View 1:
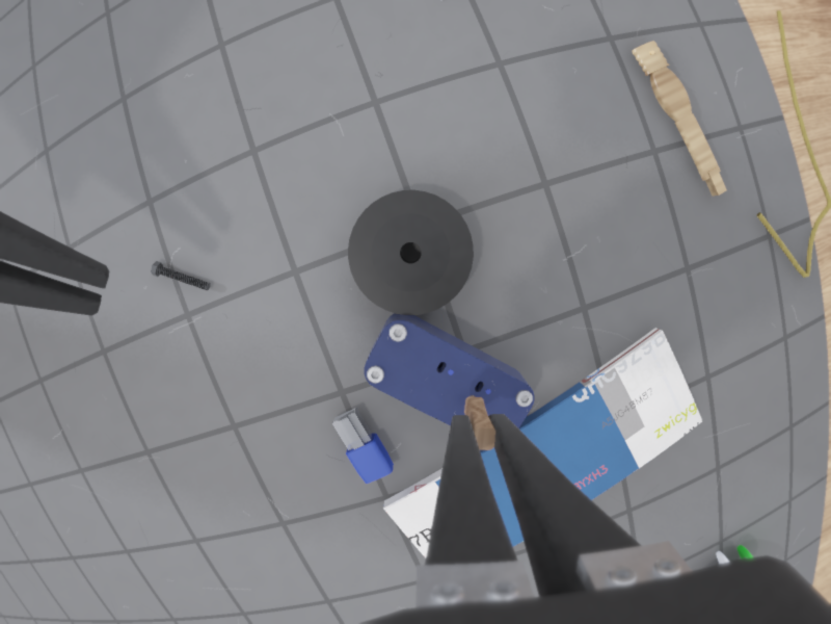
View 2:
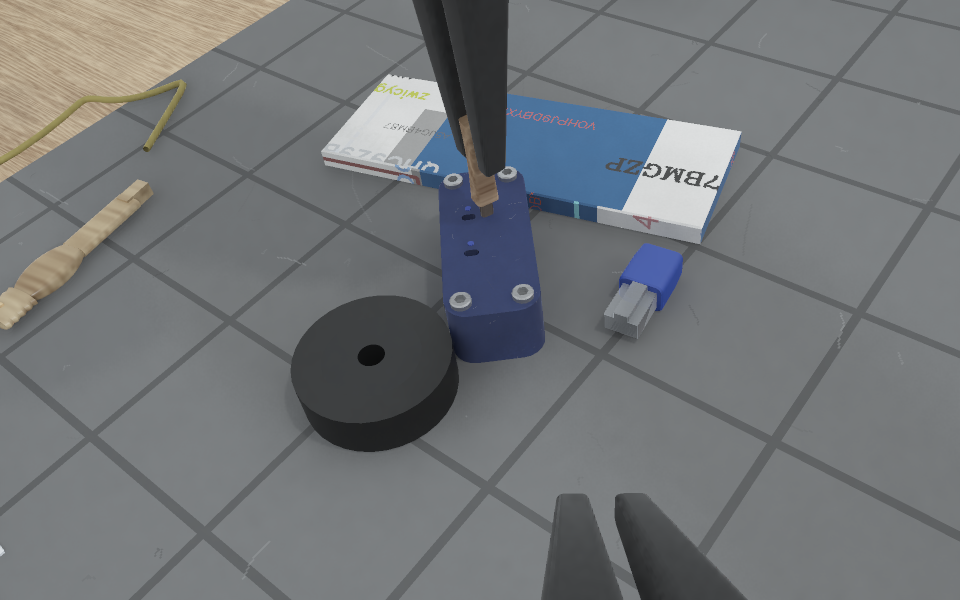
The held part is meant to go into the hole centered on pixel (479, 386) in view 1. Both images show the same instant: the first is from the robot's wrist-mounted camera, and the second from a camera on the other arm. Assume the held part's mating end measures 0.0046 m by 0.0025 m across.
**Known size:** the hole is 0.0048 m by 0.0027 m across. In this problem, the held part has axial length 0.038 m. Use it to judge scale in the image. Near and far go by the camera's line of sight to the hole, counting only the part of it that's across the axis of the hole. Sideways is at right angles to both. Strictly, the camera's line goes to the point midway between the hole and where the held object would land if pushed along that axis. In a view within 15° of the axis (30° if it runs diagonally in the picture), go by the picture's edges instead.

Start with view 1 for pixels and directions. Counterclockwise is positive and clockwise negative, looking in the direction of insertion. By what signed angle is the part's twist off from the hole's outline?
+24°

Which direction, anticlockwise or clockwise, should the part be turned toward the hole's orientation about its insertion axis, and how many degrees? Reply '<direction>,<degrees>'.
clockwise,24

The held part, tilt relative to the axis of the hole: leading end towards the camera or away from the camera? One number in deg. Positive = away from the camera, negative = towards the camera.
0

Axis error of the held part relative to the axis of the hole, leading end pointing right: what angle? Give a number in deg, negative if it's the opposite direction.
0

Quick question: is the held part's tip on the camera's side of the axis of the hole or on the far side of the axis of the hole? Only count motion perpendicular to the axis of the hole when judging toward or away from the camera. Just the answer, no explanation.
Far side

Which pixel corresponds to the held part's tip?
[472, 400]

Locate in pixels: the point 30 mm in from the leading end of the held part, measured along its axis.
[481, 429]

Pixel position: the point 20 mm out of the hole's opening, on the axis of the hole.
[486, 403]

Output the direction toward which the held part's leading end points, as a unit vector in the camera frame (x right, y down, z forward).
[0.01, -0.16, 0.99]

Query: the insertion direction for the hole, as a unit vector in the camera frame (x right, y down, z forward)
[0.00, -0.15, 0.99]

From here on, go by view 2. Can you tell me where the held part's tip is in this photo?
[487, 213]

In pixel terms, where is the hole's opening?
[468, 217]

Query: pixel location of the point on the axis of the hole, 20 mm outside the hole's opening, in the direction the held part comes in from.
[460, 170]

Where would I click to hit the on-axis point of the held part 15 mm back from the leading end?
[482, 178]

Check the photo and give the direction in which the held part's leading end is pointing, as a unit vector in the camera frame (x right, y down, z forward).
[0.11, 0.67, 0.73]

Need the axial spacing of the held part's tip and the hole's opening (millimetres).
0 mm

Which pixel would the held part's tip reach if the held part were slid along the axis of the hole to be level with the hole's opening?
[487, 214]

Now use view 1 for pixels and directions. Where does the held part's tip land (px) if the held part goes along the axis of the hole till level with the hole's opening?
[471, 400]

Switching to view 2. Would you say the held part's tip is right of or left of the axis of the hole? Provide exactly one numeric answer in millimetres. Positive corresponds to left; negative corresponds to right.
-6

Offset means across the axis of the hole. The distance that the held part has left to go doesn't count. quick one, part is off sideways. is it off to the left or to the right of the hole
to the right
